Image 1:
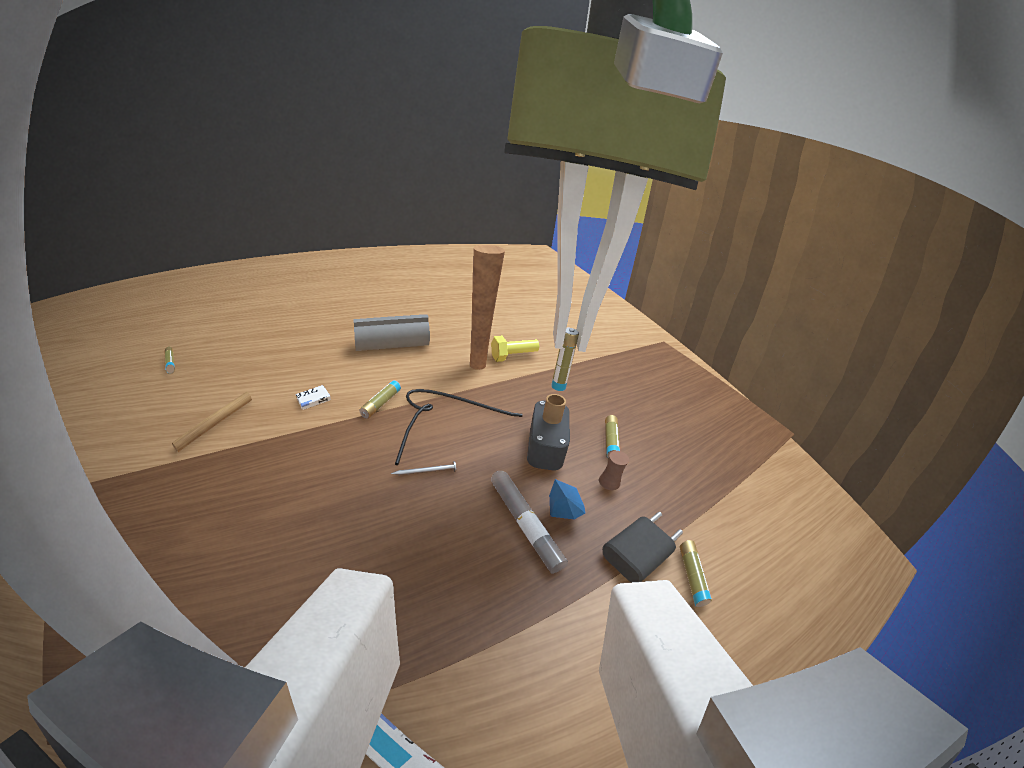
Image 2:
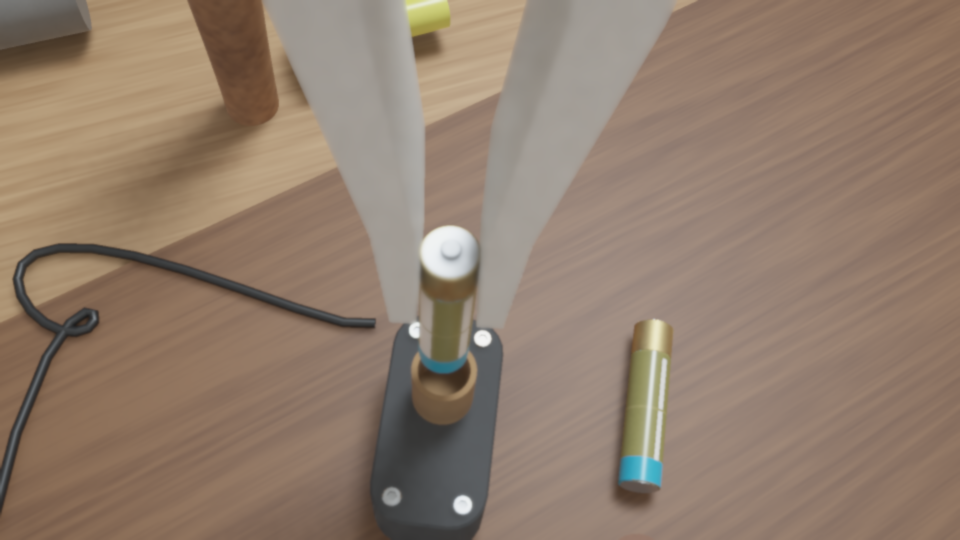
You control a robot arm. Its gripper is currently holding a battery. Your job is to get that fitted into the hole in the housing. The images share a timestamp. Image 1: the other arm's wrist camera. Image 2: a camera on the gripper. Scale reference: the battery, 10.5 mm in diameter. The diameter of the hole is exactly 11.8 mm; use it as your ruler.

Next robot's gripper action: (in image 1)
It's lined up and straight, so push it straight in.
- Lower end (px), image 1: (558, 387)
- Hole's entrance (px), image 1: (556, 399)
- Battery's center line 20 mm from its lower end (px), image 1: (564, 362)
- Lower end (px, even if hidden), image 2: (443, 350)
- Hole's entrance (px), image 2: (444, 370)
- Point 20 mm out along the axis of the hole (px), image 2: (446, 334)
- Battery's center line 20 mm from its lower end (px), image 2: (446, 310)
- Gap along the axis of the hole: 11.0 mm
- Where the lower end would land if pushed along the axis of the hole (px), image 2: (442, 369)
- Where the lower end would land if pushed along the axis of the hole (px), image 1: (555, 399)
